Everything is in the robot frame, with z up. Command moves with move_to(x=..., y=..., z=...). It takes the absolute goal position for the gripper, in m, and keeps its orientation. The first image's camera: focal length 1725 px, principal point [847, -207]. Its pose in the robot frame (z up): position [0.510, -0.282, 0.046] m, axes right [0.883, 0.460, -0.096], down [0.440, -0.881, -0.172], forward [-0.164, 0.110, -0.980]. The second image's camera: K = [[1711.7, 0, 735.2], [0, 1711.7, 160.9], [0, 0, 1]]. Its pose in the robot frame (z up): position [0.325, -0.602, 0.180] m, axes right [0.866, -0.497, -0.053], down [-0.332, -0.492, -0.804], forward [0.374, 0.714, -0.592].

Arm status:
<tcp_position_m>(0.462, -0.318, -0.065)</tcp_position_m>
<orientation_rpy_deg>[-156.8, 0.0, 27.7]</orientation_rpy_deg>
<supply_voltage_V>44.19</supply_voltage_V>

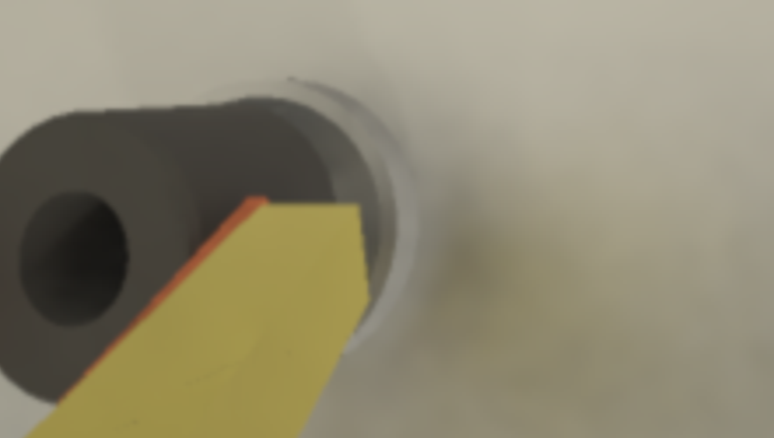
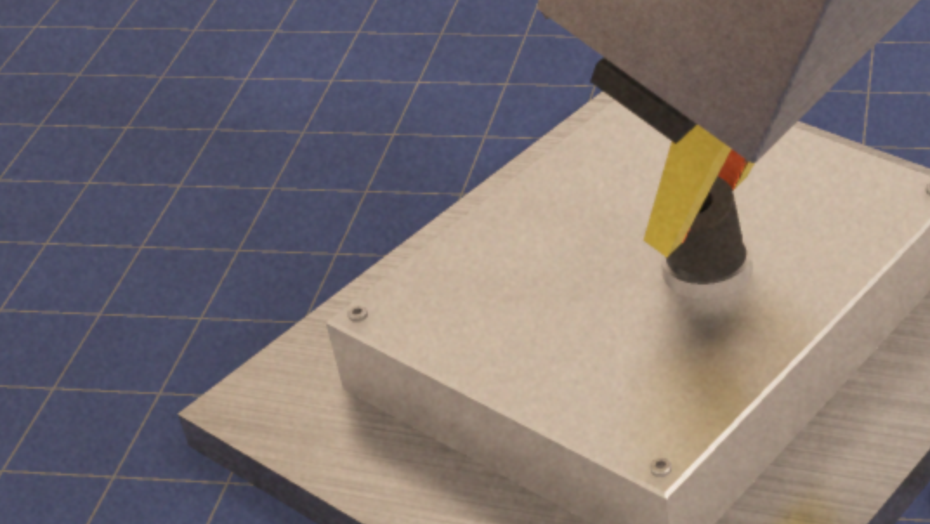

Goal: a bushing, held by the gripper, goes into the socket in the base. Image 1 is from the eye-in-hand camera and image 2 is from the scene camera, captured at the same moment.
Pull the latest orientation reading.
[-156.8, 0.0, 27.7]
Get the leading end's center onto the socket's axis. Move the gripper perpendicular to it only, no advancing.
move_to(x=0.462, y=-0.318, z=-0.065)
